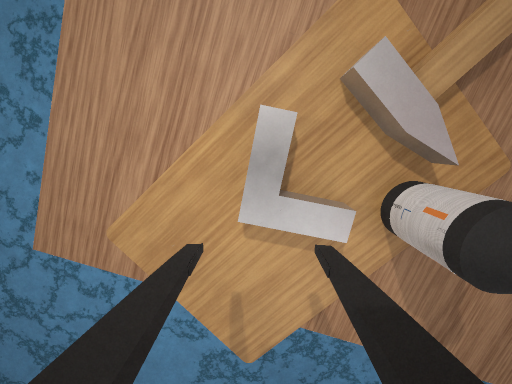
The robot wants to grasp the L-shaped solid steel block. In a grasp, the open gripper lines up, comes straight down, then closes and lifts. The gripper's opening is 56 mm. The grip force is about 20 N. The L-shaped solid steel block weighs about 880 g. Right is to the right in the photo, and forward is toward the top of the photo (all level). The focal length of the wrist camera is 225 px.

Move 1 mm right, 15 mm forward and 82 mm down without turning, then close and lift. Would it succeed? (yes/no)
yes

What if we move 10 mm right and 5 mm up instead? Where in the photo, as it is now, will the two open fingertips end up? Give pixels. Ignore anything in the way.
(221, 251) and (337, 253)

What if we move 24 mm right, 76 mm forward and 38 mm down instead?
(252, 101) and (346, 101)

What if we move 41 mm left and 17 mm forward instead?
(120, 215) and (233, 216)

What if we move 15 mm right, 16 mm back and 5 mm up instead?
(232, 281) and (345, 283)
